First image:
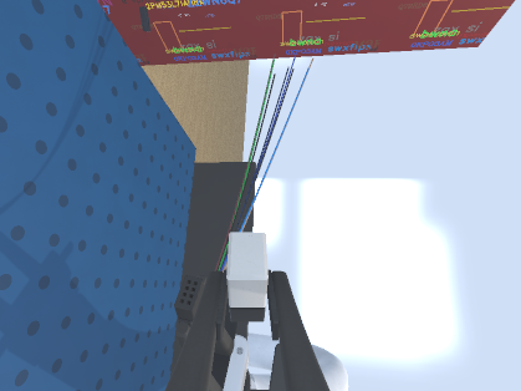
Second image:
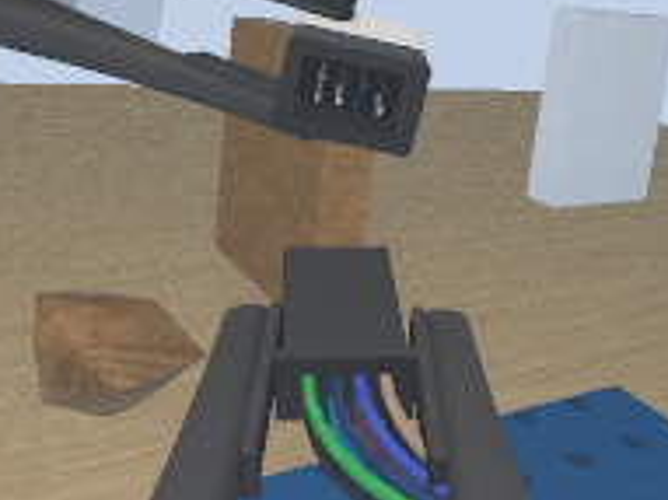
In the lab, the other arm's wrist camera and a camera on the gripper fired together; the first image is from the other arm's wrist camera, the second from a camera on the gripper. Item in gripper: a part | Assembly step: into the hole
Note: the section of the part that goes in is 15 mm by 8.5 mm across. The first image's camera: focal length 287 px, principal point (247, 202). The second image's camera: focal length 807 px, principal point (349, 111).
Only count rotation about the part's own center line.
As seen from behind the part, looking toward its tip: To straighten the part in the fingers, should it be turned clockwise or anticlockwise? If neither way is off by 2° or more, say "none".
none

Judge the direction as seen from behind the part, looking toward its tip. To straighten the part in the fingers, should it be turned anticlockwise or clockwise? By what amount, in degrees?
0°
